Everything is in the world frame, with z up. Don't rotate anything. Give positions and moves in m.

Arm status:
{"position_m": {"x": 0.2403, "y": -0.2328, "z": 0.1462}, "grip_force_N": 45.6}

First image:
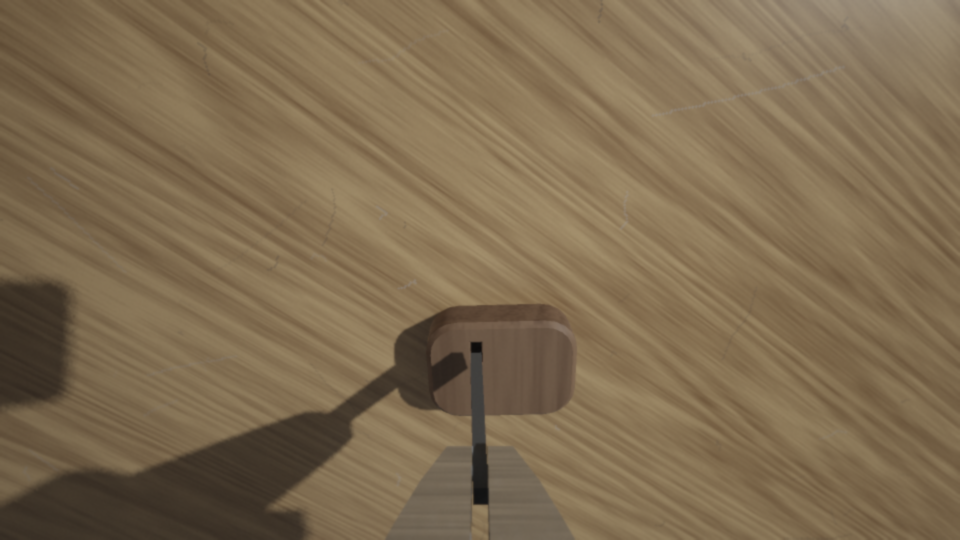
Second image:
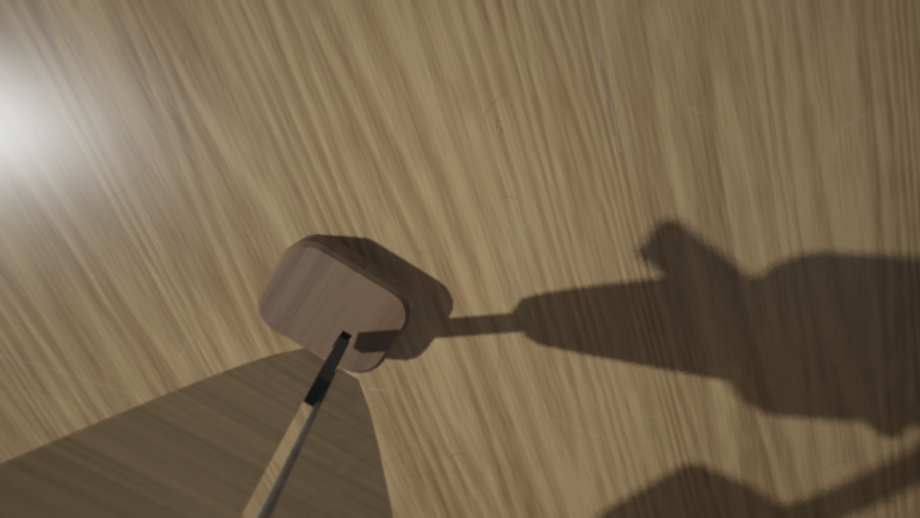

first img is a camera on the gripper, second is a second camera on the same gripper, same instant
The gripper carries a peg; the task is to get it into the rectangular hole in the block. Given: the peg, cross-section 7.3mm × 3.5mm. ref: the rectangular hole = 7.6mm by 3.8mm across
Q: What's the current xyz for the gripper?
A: {"x": 0.2403, "y": -0.2328, "z": 0.1462}
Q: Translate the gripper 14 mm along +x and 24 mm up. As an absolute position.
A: {"x": 0.2543, "y": -0.2328, "z": 0.1702}
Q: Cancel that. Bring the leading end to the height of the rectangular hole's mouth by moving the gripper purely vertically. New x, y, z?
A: {"x": 0.2403, "y": -0.2328, "z": 0.1410}
